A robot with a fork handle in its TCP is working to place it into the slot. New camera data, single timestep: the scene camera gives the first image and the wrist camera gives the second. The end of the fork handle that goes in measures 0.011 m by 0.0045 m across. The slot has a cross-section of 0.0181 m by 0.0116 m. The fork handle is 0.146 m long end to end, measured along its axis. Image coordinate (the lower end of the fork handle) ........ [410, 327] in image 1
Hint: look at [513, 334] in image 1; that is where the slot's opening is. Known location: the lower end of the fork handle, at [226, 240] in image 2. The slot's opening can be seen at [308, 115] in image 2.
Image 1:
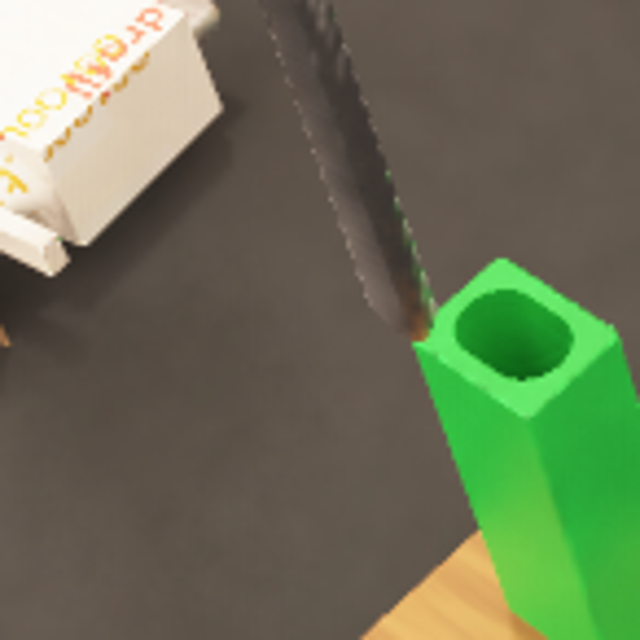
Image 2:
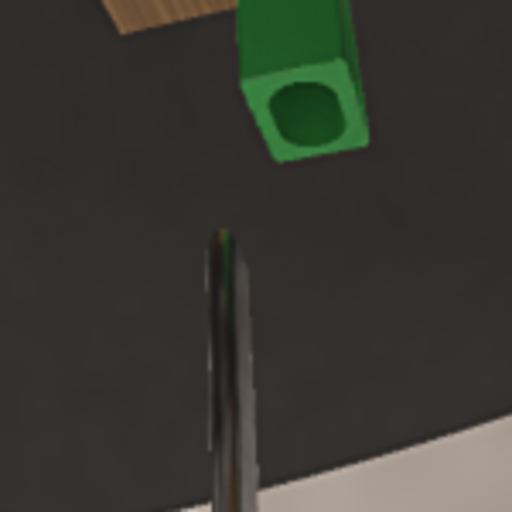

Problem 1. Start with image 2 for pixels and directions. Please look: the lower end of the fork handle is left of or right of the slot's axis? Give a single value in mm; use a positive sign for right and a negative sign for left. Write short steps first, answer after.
Leading end at [226, 240], slot at [308, 115]
Gap along the axis ≈ 18.9 mm
Pushed straight in, it lands at [224, 145]
Its miss has a component of 85.2 px left
Scale that way ≈ 5.92 px/mm
Offset = 85.2 / 5.92 = 14.4 mm
=> -14.4
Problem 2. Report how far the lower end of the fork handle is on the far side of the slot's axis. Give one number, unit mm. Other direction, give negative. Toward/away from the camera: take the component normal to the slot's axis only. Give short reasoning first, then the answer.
Image 2: leading end at [226, 240], slot at [308, 115]
Image 1: leading end at [410, 327], slot at [513, 334]
Let g be the gap along the axis, d the offset away from image 2's camera, and s the offset to the right in image 2
s ≈ -14.4 mm
In image 2 it looks 18.7 mm out along the axis: 0.79 g + 0.61 d + 0.04 s = 18.7
In image 1 it looks 5.0 mm out along the axis: 0.68 g - 0.71 d + 0.21 s = 5.0
Solving: g = 19.0 mm, d = 6.9 mm
=> 6.9
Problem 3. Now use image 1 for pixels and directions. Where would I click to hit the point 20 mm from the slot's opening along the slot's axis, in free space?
[479, 232]
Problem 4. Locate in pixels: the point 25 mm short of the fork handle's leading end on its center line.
[360, 186]
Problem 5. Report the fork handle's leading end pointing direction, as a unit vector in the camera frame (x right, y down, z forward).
[0.17, 0.79, 0.58]
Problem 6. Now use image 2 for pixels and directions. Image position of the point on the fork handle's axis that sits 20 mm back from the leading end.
[230, 352]
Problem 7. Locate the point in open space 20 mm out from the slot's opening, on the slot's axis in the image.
[317, 218]
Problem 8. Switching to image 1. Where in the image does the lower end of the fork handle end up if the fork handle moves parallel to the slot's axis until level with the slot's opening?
[444, 423]
